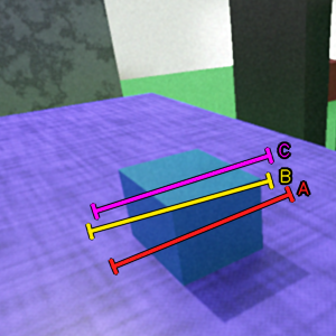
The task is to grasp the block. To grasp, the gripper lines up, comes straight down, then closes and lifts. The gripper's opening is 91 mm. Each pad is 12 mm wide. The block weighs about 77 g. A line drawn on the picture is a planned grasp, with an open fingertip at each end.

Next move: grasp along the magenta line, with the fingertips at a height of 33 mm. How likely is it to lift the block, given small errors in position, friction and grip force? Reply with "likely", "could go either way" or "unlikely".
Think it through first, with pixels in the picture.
Open fingertips: (95, 211) and (269, 155)
Way in: clear.
The fingers overlap it by 4 mm from their tips.
Width at the pads: 42 mm
Once gripped, the pads press on it head-on.
Weight: about 77 g
Center of mass: (191, 209), 1 mm horizontally from the middle of where it's gripped
The pads can hold that.
Answer: likely
